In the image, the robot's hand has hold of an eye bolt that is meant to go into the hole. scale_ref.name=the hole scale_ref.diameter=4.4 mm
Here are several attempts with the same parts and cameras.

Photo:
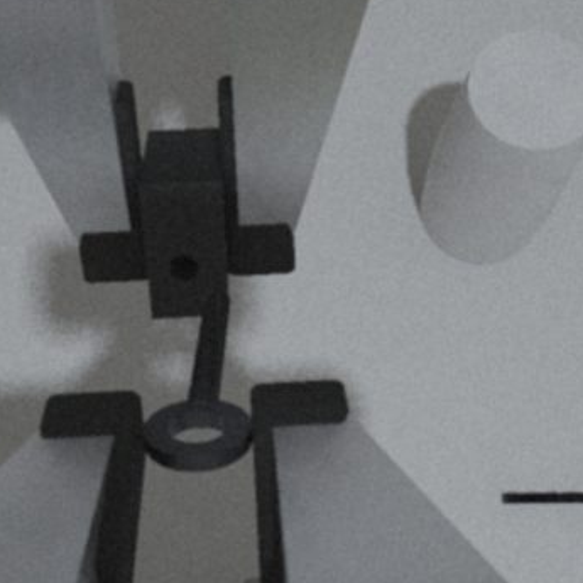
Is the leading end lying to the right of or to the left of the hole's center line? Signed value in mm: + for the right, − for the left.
5.2

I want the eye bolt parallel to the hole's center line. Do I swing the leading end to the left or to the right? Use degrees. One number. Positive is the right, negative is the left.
-4

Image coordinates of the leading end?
(217,299)

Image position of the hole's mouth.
(184,268)

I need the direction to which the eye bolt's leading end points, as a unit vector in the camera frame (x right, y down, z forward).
[0.02, -0.50, 0.87]

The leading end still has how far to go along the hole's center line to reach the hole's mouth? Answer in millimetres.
8.5 mm

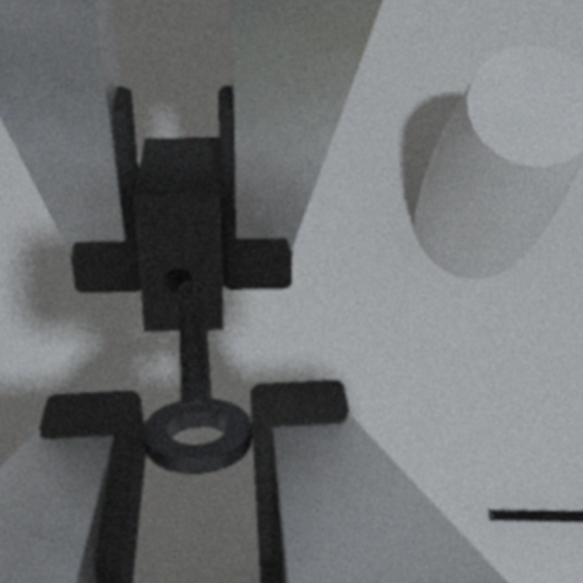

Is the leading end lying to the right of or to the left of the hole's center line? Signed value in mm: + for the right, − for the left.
2.0

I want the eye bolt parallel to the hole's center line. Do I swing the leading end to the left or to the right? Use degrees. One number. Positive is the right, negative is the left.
2

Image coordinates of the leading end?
(191,292)

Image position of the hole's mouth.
(178,281)

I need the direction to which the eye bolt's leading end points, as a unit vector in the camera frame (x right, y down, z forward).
[-0.08, -0.53, 0.84]

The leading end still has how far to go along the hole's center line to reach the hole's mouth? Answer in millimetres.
3.9 mm
